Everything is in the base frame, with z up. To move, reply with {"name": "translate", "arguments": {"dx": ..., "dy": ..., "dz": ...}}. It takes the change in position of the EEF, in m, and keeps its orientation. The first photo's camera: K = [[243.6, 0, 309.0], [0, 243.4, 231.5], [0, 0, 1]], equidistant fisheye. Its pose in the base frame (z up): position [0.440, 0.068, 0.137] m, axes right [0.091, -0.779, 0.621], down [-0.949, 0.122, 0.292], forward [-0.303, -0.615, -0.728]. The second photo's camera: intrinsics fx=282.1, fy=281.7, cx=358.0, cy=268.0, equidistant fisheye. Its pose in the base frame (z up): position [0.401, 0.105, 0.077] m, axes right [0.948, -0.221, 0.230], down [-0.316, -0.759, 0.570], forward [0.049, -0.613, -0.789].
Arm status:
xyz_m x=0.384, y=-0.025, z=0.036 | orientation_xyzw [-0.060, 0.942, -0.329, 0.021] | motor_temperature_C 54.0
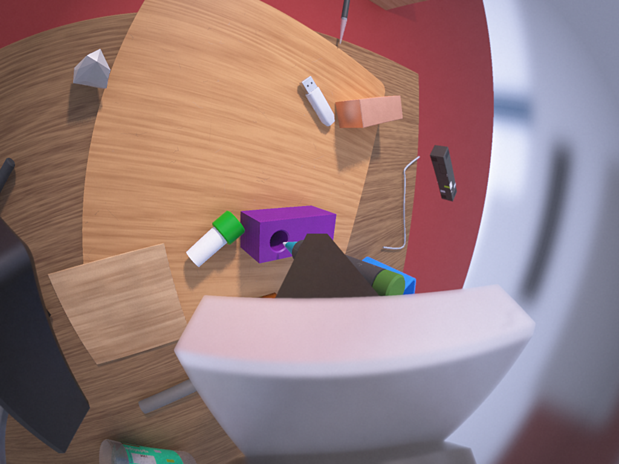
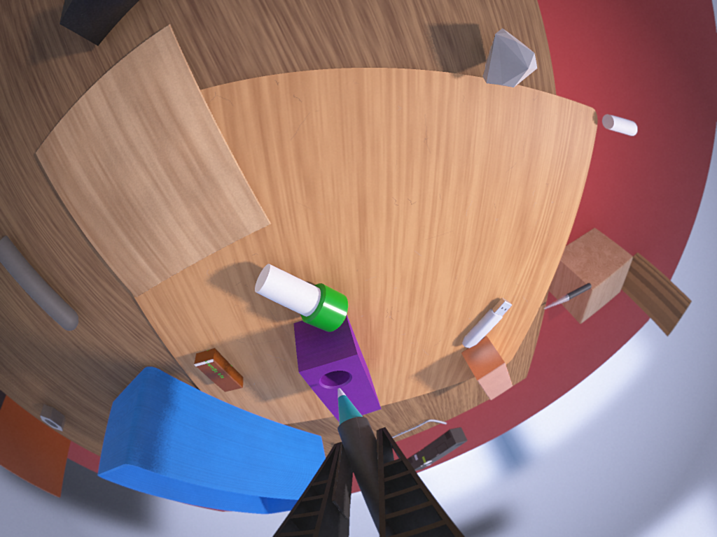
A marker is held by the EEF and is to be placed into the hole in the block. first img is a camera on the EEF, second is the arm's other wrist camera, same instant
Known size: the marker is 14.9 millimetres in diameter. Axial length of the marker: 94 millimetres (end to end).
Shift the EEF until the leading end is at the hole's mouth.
{"name": "translate", "arguments": {"dx": -0.001, "dy": -0.001, "dz": -0.006}}
